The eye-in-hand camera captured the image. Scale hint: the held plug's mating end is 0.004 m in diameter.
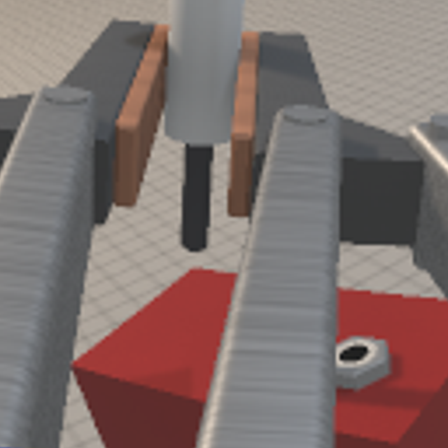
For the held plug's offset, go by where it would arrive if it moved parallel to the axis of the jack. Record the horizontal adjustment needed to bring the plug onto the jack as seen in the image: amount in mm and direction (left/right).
17.2 mm right
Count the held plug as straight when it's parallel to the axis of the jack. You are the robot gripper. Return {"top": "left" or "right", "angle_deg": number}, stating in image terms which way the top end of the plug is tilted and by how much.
{"top": "right", "angle_deg": 18}
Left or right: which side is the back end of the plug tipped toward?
Right
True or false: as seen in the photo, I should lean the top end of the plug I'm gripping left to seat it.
True
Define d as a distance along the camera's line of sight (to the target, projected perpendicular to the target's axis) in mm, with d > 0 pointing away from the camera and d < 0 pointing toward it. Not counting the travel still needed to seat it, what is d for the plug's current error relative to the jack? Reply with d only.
11.4
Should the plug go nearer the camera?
Yes
